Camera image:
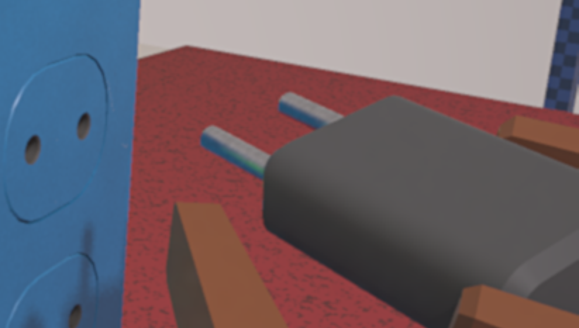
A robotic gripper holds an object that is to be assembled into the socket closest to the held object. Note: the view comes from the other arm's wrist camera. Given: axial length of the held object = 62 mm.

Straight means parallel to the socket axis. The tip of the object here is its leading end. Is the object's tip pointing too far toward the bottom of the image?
No
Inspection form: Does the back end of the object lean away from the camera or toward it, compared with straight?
The back end leans 20° toward the camera.
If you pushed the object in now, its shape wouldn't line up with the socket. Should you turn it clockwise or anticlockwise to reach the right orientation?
Turn it clockwise.
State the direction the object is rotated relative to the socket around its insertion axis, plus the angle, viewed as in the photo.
counterclockwise, 13°
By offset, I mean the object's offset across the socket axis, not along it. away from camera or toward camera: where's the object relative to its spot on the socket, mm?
away from camera, 9 mm
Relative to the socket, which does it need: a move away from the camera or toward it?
toward
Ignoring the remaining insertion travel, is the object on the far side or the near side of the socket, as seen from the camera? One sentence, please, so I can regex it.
It is on the far side.
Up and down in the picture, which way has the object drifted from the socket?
Up
